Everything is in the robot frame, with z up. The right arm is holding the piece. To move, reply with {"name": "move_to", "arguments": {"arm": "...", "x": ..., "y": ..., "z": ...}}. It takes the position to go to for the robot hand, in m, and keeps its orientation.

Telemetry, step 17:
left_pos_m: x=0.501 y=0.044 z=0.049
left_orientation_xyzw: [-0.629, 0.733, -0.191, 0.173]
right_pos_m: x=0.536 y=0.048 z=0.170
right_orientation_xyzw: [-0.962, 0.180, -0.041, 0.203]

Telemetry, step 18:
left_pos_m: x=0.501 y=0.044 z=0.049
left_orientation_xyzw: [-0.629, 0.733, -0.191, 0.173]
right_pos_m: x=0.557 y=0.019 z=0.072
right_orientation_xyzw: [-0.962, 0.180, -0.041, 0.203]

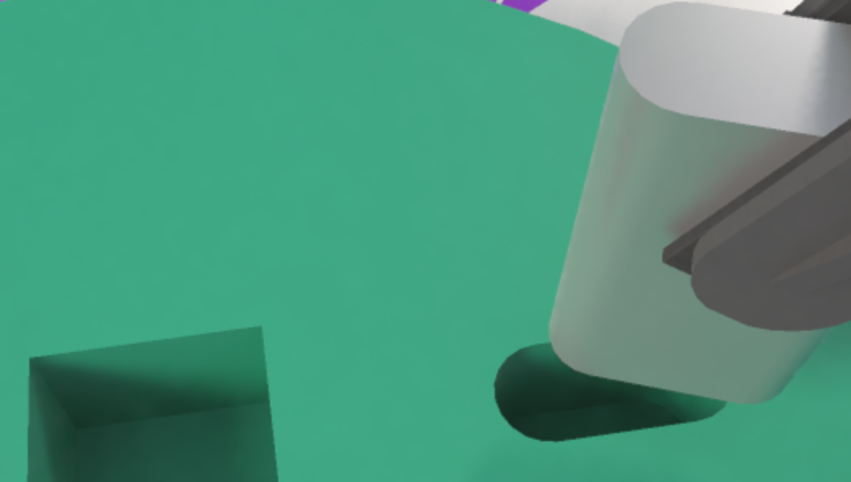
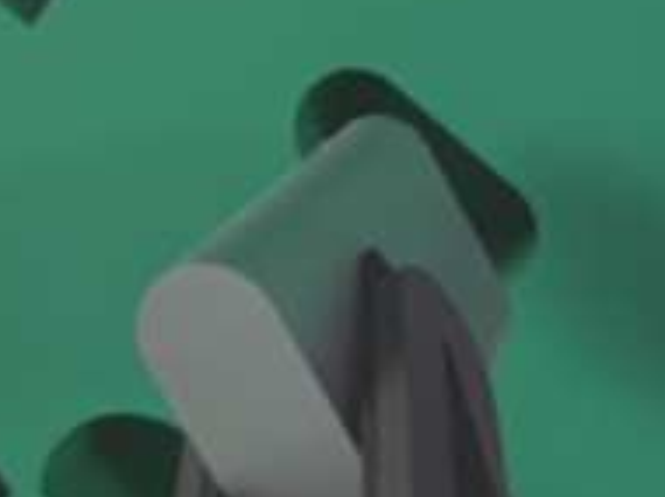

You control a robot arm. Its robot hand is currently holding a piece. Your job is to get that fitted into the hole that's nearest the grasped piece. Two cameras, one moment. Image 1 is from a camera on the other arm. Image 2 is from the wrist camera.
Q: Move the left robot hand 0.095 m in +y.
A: {"name": "move_to", "arguments": {"arm": "left", "x": 0.501, "y": 0.139, "z": 0.049}}
